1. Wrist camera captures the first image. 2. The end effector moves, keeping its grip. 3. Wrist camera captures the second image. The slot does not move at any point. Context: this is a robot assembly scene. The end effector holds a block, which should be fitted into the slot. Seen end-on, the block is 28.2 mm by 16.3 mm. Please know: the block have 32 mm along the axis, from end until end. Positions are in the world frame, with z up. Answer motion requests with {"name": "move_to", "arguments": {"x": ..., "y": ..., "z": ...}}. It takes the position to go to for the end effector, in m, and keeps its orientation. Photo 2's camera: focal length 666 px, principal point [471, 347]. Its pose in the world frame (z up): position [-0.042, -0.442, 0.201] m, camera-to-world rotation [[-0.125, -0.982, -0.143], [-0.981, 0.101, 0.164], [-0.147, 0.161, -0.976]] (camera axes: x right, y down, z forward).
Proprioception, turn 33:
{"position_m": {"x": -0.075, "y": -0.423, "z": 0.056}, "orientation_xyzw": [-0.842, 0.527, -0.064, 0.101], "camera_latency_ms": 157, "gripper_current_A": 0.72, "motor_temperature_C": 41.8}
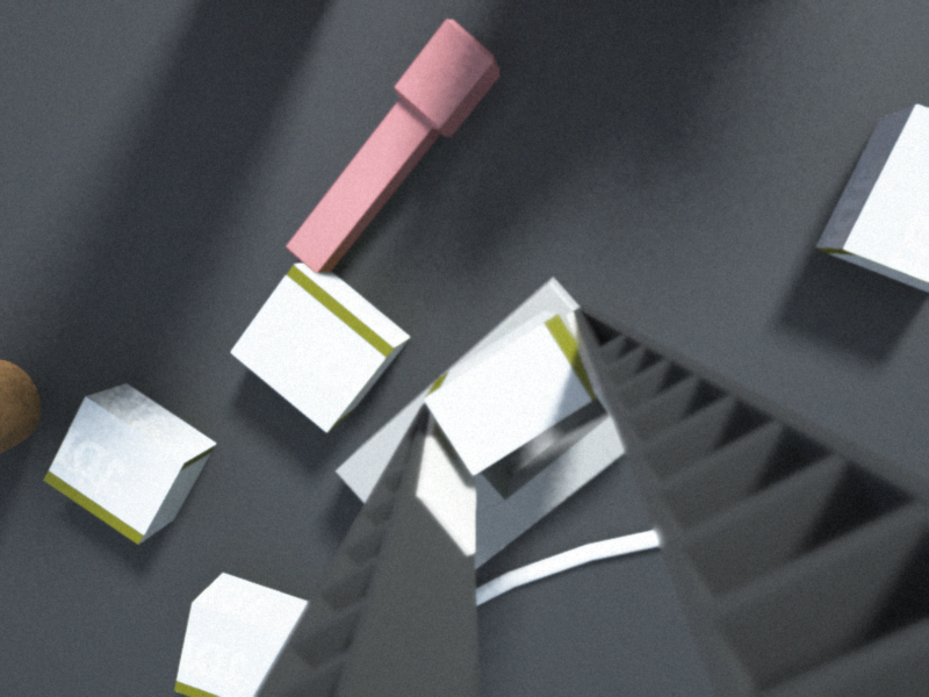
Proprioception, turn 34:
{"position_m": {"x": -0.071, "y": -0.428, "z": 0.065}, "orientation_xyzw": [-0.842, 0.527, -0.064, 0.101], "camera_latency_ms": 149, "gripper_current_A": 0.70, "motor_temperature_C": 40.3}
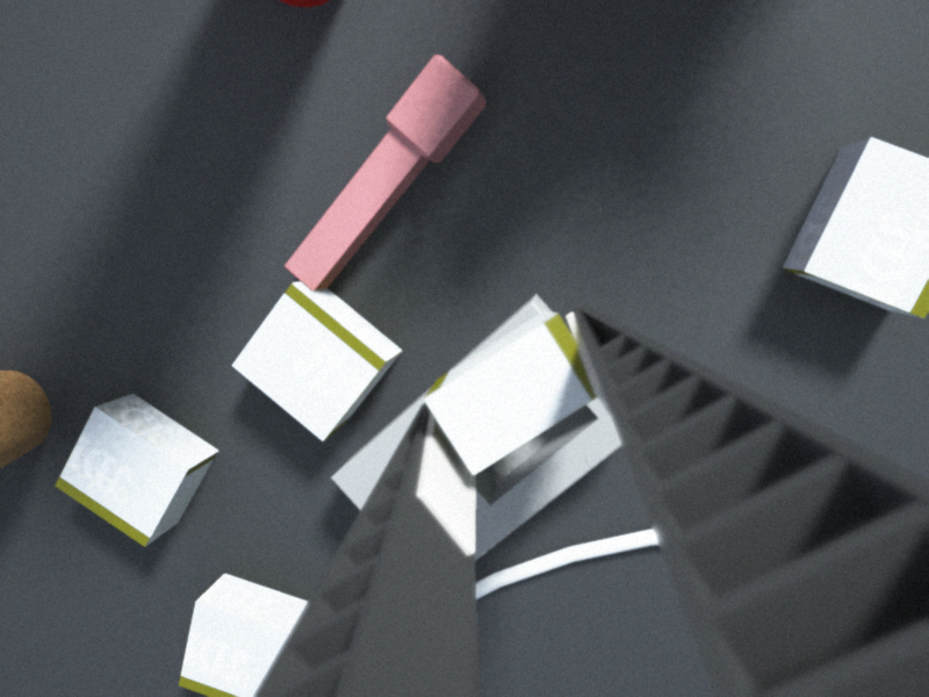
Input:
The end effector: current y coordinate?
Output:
-0.428 m

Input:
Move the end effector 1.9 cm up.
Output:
{"name": "move_to", "arguments": {"x": -0.071, "y": -0.428, "z": 0.084}}

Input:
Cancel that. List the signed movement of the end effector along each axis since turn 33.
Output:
{"x": 0.004, "y": -0.005, "z": 0.009}
